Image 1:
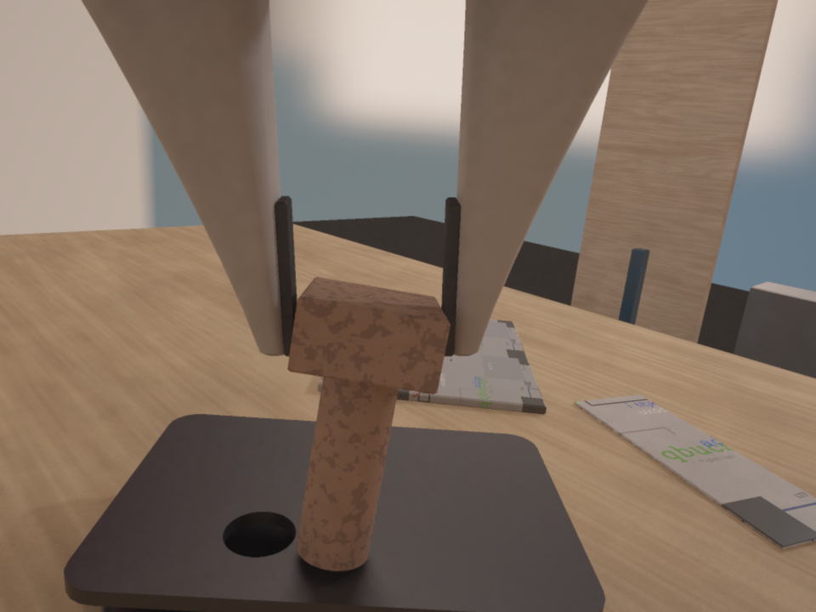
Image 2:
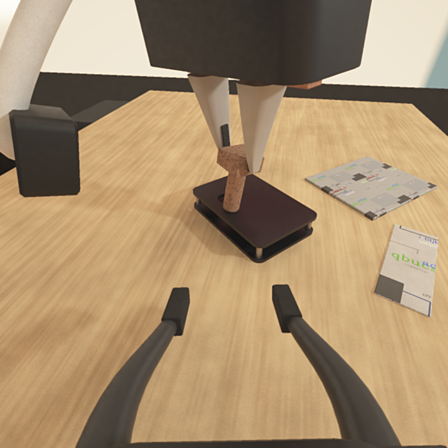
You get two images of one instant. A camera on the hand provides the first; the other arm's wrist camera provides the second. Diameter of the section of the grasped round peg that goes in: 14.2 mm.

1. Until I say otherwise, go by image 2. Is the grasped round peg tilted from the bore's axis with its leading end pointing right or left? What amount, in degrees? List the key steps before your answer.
Leading end at (231, 206)
50 mm back along its center line: (241, 153)
If it were straight, that would be at (231, 152)
The difference has a component of 9.5 px right
At about 1.33 px/mm, that's 9.5 / 1.33 = 7.1 mm
Its upper end leans asin(7.1 / 50) = 8° that way, so its leading end points left
Answer: left, 8°
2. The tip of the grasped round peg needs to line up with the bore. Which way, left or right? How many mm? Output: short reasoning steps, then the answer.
Leading end at (231, 206), bore at (225, 198)
Gap along the axis ≈ 1.2 mm
Pushed straight in, it lands at (231, 208)
Its miss has a component of 5.7 px right
Scale that way ≈ 1.12 px/mm
Offset = 5.7 / 1.12 = 5.1 mm
Answer: left, 5.1 mm
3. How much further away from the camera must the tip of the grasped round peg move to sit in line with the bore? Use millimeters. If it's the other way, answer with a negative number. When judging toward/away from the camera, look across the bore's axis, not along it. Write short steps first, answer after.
Image 2: leading end at (231, 206), bore at (225, 198)
Image 1: leading end at (332, 548), bore at (259, 533)
Let g be the gap along the axis, d the offset away from image 2's camera, and s the offset to the right in image 2
s ≈ 5.1 mm
In image 2 it looks -7.5 mm out along the axis: 0.83 g + 0.55 d - 0.01 s = -7.5
In image 1 it looks 14.1 mm across the axis (right is positive): -0.68 d + 0.74 s = 14.1
Solving: g = 1.1 mm, d = -15.2 mm
Answer: 15.2
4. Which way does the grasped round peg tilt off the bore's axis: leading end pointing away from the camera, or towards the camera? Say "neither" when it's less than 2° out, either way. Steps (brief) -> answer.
If it were straight, the grasped round peg would be seen about 55° from end-on
It's seen about 55° from end-on
Its upper end leans 55 - 55 = 0°
Answer: neither
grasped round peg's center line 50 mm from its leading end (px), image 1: (374, 301)
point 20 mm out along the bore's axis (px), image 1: (261, 445)
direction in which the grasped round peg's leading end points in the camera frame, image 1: [-0.17, 0.97, 0.18]
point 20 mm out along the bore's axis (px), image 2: (225, 178)
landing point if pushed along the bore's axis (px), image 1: (332, 553)
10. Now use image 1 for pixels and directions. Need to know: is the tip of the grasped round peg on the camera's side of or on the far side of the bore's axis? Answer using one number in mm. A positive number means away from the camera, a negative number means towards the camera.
-6.7
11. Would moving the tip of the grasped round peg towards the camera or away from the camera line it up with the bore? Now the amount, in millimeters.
away, 6.7 mm
